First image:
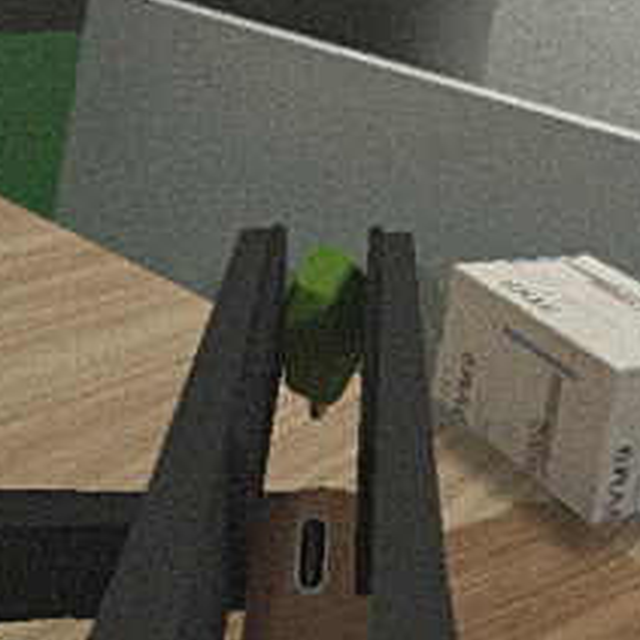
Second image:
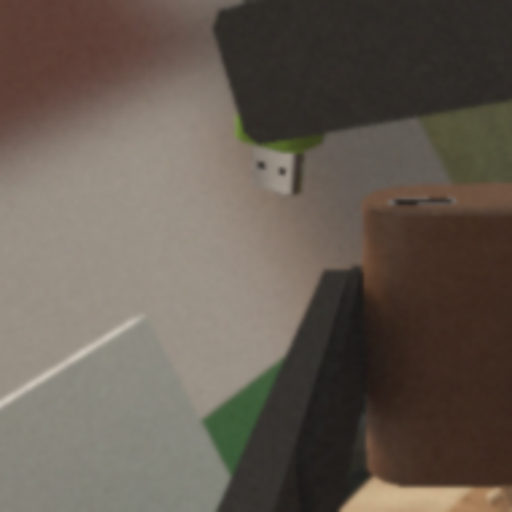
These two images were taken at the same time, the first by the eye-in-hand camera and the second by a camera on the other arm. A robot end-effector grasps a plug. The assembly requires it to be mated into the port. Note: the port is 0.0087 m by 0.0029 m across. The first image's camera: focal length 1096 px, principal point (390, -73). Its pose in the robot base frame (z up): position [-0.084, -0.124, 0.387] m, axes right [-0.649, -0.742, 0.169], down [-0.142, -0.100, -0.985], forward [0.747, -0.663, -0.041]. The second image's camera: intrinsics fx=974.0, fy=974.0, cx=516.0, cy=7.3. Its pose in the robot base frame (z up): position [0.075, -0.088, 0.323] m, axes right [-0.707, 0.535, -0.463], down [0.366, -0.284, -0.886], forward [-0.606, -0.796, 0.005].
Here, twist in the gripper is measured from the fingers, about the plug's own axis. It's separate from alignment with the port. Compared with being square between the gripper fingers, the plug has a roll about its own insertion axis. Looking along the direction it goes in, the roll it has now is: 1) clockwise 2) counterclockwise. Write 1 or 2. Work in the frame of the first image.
1

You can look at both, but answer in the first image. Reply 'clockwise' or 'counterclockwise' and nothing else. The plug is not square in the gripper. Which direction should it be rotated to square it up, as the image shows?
counterclockwise

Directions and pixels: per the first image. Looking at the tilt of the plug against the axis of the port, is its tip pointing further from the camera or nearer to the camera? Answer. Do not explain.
Further

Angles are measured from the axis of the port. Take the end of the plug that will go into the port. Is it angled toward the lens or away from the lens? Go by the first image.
Away from the lens

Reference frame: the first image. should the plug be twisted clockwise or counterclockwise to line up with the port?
counterclockwise

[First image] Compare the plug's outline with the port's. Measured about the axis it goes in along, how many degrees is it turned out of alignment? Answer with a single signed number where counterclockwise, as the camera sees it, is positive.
-24 degrees

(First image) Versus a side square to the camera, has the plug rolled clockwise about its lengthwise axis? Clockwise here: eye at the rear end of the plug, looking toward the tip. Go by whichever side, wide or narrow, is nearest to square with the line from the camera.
Yes

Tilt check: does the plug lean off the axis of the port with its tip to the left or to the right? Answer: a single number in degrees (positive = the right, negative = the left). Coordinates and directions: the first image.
5

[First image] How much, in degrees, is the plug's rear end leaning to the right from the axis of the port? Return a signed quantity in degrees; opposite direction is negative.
-5

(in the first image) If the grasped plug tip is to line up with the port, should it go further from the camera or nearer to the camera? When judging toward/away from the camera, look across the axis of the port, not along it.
Nearer

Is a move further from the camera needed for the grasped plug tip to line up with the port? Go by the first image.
No
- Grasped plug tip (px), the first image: (326, 393)
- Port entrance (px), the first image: (312, 552)
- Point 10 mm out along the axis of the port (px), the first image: (319, 502)
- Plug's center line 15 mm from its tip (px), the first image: (325, 330)
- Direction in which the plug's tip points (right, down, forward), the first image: [-0.02, 0.80, 0.60]
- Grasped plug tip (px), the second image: (275, 188)
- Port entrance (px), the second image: (421, 201)
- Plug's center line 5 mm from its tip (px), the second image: (278, 154)
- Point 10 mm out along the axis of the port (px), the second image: (420, 132)
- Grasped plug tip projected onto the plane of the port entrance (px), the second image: (276, 203)
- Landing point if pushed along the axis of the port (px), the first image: (325, 403)

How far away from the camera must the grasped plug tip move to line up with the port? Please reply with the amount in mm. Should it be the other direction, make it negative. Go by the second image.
-3.9

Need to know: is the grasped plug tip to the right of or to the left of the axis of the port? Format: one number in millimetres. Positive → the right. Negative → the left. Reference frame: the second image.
-20.4
